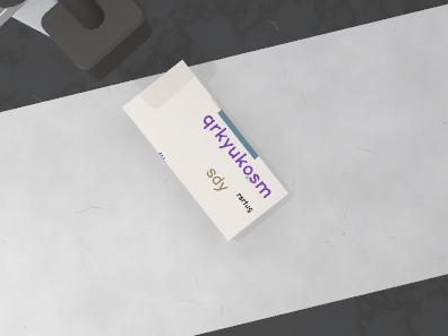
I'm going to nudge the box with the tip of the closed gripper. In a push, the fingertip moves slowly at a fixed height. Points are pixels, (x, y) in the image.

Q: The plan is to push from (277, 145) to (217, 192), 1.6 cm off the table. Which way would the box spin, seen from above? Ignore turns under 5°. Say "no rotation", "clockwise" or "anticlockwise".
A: clockwise

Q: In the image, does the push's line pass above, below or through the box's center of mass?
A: Below it
